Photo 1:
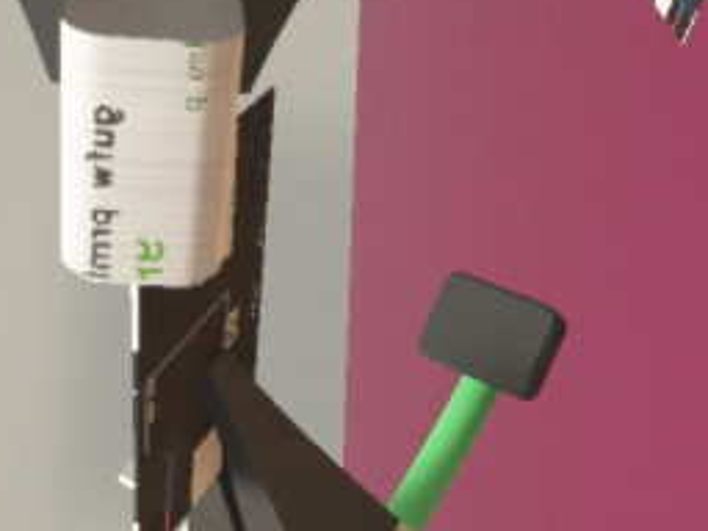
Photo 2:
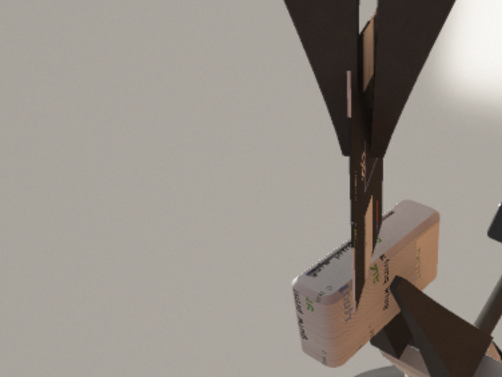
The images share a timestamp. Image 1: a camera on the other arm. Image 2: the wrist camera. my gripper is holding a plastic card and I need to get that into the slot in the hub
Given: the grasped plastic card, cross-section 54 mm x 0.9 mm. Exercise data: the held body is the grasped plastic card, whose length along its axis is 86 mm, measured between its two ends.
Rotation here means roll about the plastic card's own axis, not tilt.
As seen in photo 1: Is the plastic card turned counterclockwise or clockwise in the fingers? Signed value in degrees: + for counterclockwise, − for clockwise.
10

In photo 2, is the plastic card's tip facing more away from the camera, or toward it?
away

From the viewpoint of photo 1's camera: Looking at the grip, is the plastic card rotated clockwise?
no

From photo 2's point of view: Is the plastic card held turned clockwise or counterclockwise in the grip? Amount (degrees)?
10° clockwise
